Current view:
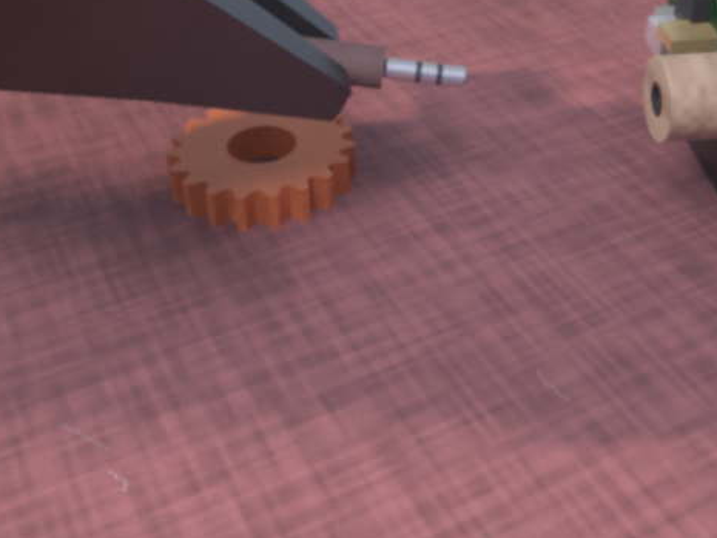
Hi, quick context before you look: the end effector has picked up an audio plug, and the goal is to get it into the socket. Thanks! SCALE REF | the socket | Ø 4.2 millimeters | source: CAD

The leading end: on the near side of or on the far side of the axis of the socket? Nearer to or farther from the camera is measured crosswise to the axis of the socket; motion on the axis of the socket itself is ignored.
Far side
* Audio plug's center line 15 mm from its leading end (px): (377, 67)
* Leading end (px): (466, 77)
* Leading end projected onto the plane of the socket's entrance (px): (638, 66)
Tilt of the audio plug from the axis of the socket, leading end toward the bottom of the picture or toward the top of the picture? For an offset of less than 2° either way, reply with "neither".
Down
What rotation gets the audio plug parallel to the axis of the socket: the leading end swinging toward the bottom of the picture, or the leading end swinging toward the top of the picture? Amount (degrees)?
Up, 10°
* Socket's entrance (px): (656, 99)
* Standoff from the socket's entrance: 29.8 mm
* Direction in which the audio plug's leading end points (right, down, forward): [0.99, 0.12, 0.12]
